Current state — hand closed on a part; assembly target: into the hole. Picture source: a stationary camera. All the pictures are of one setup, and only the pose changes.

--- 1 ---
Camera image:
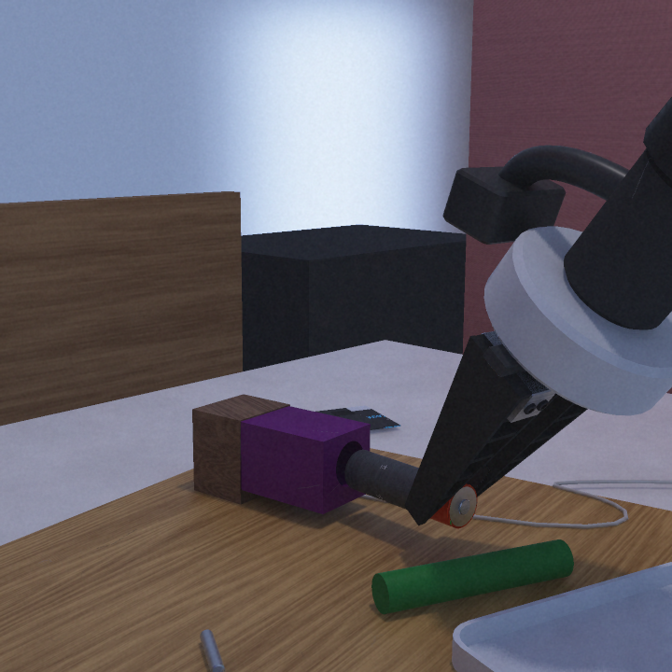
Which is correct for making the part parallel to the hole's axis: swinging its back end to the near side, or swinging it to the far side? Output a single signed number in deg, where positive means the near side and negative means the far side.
-9
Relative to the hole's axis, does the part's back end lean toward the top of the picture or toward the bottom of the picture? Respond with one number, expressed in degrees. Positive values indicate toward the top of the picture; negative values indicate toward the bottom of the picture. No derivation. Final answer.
-4

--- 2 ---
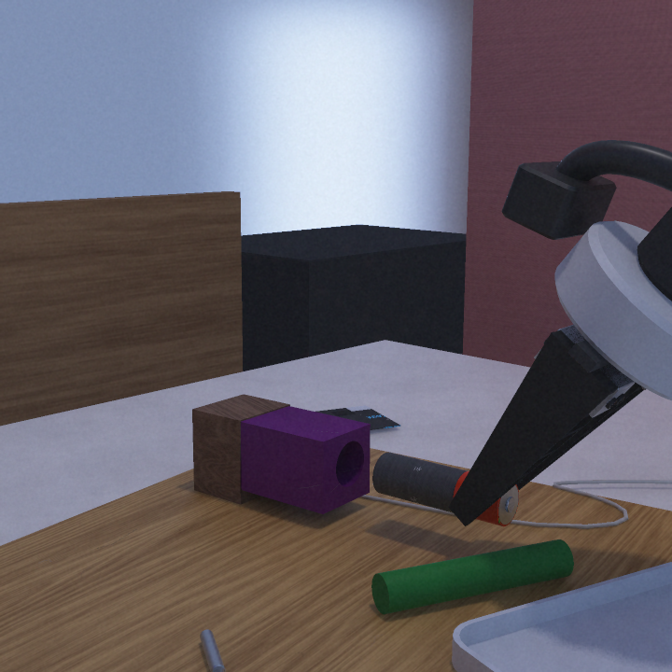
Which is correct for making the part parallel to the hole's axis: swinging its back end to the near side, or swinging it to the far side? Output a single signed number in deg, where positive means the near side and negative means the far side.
0
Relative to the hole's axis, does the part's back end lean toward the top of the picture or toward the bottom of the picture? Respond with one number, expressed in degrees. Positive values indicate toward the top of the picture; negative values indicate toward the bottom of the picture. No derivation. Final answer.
0

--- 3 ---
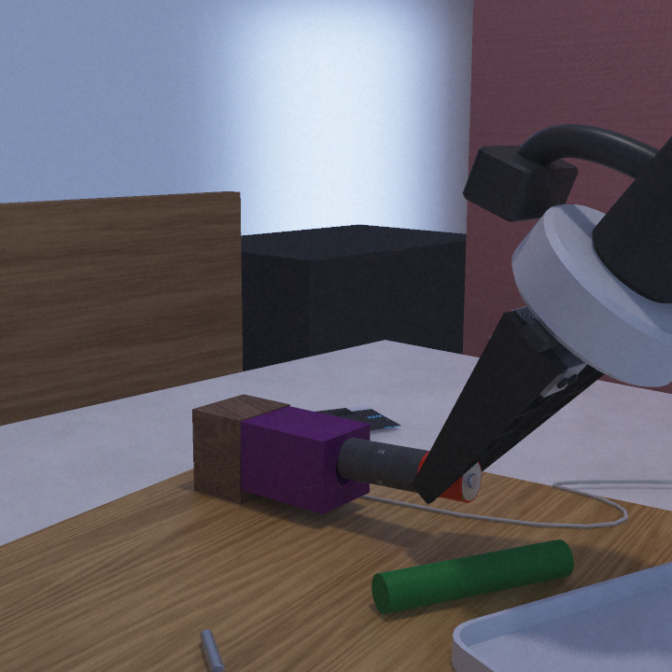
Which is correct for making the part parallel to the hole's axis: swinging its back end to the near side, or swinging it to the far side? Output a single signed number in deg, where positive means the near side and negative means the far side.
1
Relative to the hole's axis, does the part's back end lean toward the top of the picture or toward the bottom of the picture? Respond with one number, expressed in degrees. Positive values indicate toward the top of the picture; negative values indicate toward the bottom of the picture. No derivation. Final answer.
3

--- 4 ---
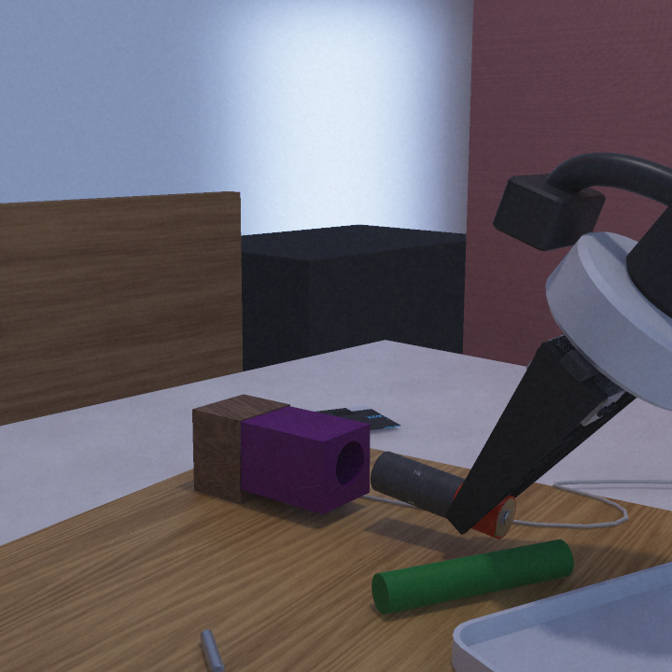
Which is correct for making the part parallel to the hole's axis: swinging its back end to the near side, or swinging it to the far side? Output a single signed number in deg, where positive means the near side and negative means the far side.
4
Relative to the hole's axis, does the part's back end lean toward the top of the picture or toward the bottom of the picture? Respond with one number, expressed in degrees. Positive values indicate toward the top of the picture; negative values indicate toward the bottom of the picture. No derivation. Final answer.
-6

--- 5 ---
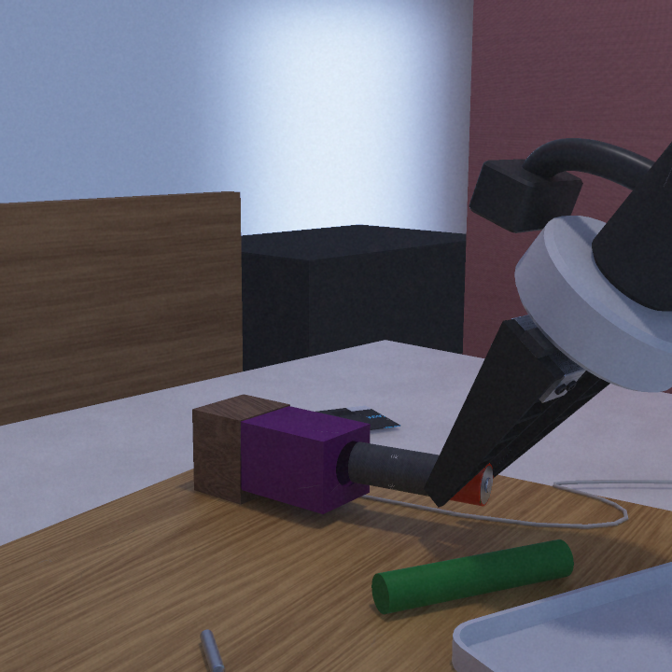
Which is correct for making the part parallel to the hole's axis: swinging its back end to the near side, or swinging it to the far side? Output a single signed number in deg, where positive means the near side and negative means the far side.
11
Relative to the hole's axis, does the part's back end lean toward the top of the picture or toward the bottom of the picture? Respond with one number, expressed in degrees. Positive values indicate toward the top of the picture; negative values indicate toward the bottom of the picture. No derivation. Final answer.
4

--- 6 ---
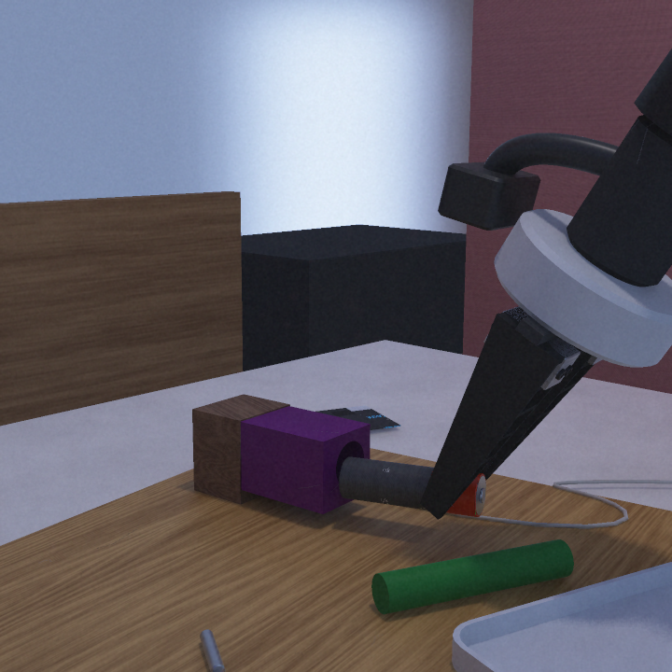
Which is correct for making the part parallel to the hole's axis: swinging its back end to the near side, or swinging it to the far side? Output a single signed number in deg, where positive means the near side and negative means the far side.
13
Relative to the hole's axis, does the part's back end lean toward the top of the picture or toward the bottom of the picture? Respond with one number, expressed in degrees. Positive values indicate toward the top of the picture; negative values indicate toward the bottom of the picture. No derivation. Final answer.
7

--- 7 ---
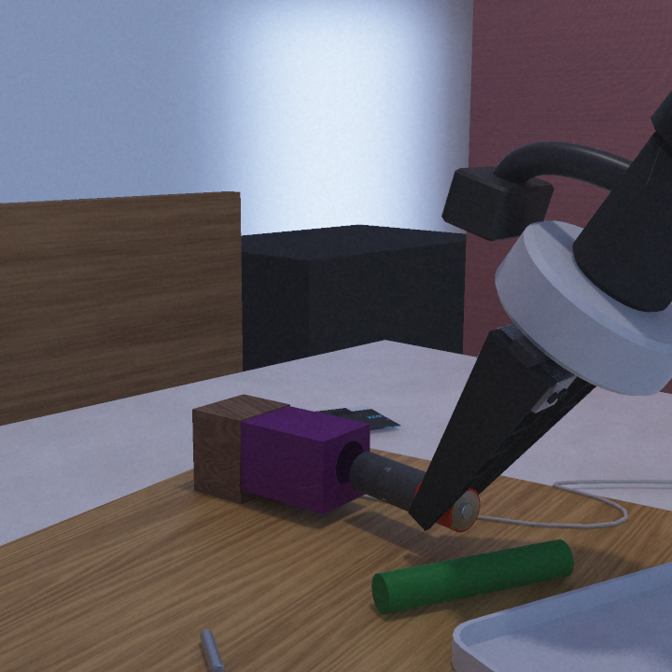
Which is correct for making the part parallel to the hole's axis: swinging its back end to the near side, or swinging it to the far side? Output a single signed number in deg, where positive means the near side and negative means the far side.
-11
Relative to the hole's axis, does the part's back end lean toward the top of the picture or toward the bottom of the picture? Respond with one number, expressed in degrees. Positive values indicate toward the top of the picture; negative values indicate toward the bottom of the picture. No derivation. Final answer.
-5

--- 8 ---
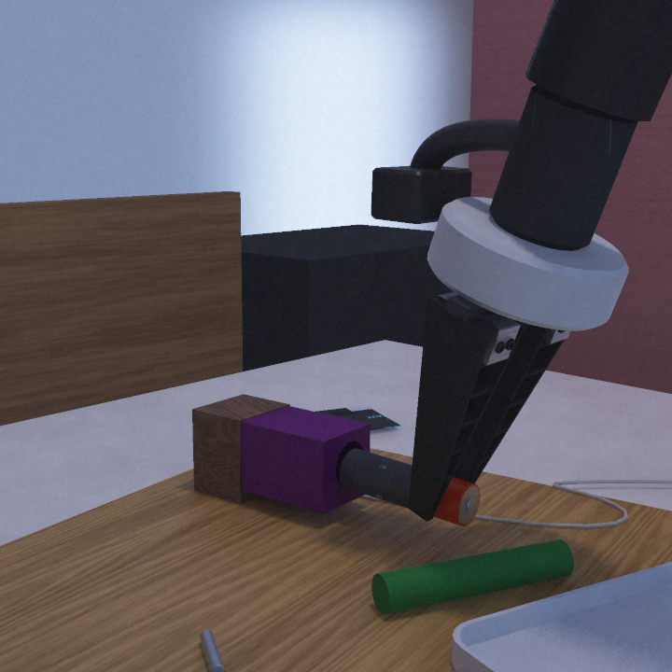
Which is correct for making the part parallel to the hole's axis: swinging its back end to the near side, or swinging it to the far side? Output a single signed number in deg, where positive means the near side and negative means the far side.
1
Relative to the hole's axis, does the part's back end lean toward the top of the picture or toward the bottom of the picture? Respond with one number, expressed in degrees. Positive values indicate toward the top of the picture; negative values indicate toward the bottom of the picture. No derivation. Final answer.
-2
